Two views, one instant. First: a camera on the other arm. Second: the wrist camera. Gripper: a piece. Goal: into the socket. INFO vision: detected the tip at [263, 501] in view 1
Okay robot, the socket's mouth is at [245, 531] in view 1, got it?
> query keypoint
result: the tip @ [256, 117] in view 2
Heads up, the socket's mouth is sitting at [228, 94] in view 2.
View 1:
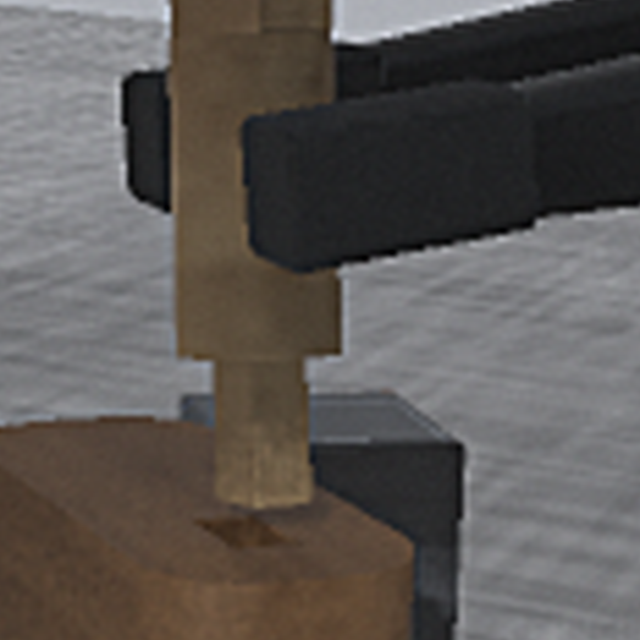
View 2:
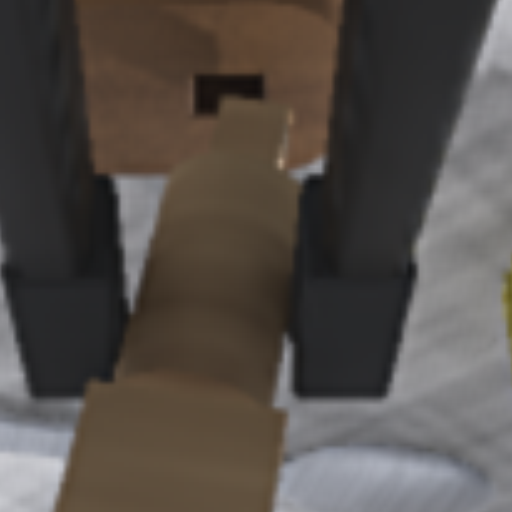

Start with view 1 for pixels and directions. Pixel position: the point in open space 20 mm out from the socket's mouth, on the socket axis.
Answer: [260, 266]
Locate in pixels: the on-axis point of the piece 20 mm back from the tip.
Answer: [255, 228]
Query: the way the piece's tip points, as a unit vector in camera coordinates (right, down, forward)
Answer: [0.03, 0.98, -0.19]
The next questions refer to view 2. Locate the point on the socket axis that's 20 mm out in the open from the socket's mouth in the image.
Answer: [229, 254]
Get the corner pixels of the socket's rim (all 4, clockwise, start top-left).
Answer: [192, 76], [264, 75], [264, 113], [194, 114]
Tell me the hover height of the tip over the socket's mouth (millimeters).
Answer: 3.0
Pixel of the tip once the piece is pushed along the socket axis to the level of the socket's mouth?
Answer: [255, 94]
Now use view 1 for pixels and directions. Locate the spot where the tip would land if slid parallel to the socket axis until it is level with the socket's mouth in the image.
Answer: [261, 541]
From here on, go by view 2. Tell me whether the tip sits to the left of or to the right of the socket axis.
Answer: Right
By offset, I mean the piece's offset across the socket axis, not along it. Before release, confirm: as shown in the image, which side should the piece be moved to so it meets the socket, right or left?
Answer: Left
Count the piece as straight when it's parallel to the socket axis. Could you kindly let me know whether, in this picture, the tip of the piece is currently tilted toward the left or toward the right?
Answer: The tip is tilted toward the right.
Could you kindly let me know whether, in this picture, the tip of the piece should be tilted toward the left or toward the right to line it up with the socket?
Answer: The tip should be tilted toward the left.
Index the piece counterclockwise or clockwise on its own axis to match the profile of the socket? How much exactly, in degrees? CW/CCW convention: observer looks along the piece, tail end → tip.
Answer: 2 deg counterclockwise
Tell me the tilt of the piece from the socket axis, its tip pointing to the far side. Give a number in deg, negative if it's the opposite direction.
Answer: 0
